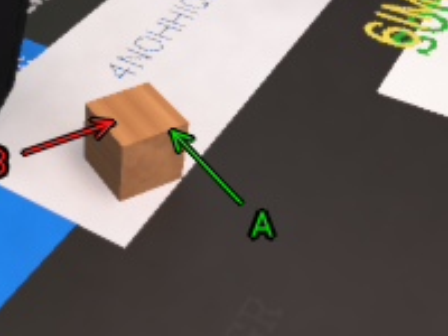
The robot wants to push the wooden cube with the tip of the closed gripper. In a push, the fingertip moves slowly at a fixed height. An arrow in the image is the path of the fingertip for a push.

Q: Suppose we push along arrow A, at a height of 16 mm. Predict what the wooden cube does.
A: It slides, and turns counterclockwise by about 30° (seen from above).
